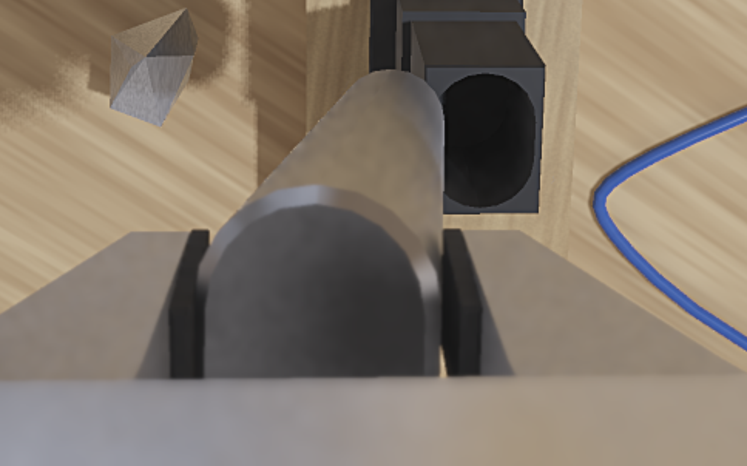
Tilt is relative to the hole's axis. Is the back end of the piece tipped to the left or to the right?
left
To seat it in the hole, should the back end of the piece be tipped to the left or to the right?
right
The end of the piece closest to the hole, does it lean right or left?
It leans right.
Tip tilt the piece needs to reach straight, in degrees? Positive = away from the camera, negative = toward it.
-13°
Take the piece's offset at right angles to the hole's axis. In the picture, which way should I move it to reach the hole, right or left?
right
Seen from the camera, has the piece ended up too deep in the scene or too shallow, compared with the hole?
Too shallow
